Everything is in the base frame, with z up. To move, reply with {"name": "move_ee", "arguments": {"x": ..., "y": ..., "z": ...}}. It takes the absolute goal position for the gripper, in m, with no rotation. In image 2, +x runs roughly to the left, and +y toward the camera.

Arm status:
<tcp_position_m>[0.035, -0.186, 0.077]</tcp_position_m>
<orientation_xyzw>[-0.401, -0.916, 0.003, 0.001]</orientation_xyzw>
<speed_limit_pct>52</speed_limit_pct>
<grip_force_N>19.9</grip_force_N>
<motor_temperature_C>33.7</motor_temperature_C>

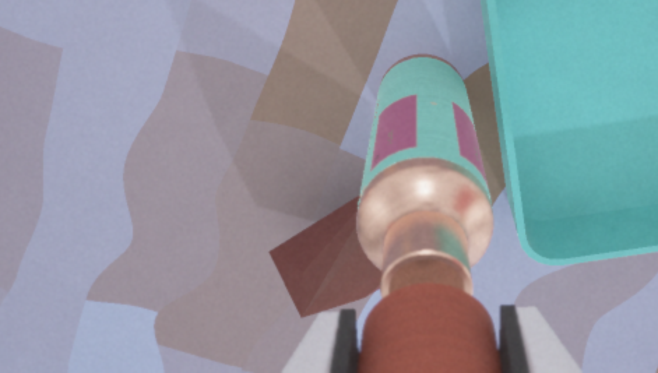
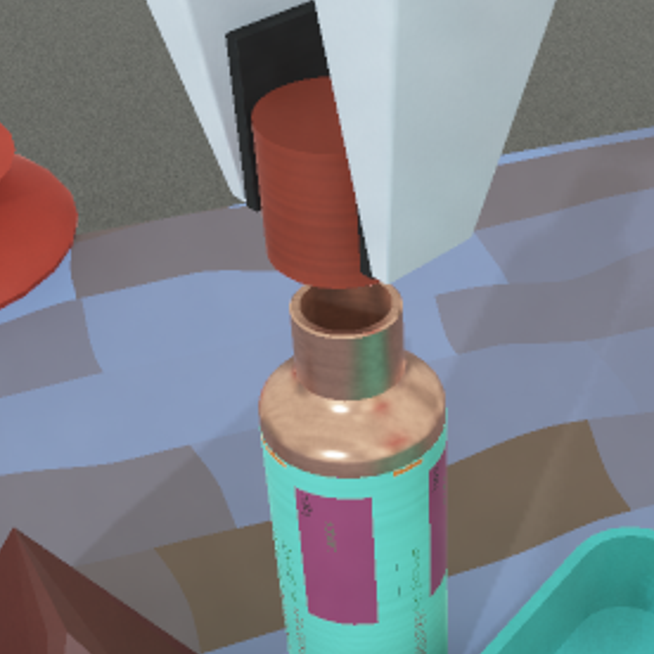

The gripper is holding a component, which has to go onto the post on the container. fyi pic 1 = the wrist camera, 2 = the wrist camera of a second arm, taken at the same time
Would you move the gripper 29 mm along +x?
{"name": "move_ee", "arguments": {"x": 0.064, "y": -0.186, "z": 0.077}}
